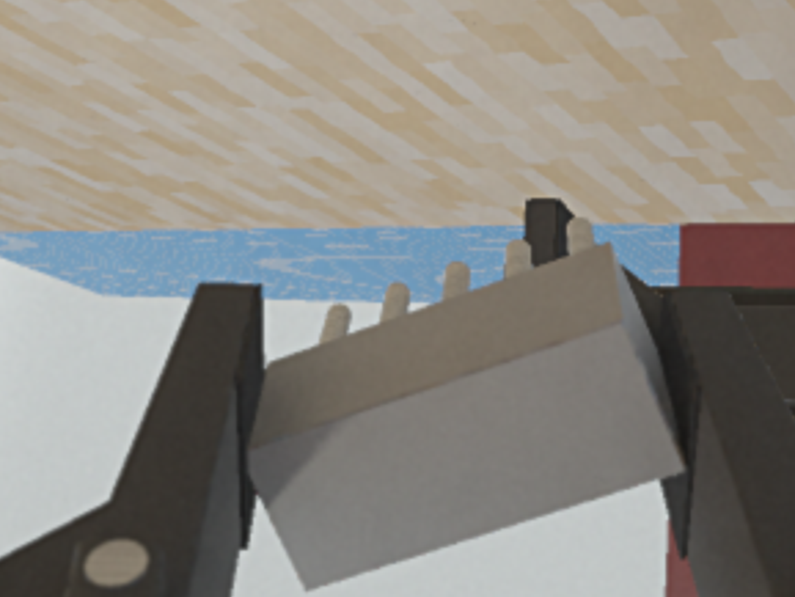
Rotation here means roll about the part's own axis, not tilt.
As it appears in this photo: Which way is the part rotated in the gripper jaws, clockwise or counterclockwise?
counterclockwise
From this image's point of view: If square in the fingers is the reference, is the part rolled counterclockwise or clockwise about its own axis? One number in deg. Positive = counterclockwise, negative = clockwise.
+24
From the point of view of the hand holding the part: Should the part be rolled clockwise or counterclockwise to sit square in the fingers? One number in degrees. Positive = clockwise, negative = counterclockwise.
+24
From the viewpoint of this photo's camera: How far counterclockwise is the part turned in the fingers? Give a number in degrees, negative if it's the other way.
+24
